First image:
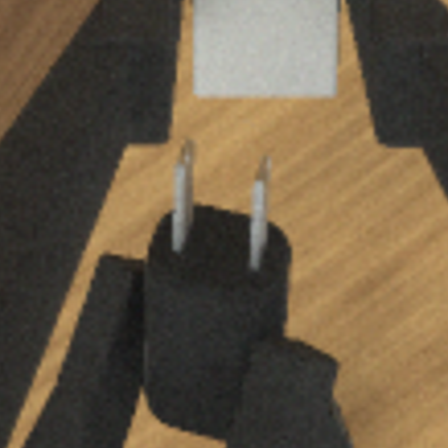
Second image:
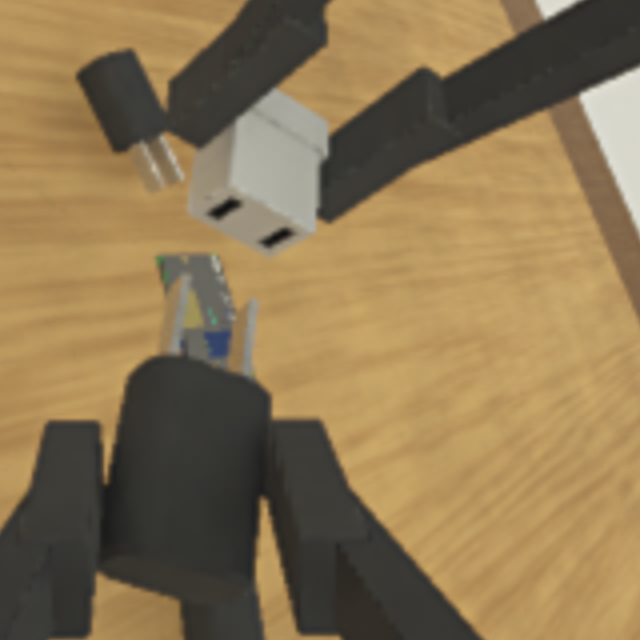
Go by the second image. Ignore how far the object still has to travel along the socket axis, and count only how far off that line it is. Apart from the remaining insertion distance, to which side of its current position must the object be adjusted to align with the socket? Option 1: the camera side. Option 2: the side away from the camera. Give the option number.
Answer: 2
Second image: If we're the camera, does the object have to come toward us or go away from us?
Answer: away from us
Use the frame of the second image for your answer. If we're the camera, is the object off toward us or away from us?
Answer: toward us
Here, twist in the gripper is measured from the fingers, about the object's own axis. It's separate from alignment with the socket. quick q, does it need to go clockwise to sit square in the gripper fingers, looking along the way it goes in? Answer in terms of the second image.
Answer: no
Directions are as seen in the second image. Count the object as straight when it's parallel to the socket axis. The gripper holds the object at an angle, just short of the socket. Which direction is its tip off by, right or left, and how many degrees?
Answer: Right, 2 degrees
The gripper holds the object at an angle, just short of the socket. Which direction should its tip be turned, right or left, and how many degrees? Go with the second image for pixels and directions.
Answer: Left, 2 degrees
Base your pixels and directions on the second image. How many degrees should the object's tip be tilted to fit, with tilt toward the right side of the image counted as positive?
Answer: -2°
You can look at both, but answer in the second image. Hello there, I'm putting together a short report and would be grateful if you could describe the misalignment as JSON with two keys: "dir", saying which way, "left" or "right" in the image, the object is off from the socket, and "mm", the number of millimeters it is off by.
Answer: {"dir": "left", "mm": 5.3}
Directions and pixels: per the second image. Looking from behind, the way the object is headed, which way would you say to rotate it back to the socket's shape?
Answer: Clockwise.
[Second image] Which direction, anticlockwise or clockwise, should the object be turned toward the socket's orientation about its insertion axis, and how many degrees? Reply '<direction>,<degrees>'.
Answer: clockwise,14
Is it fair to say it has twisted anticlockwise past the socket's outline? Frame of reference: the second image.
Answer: Yes
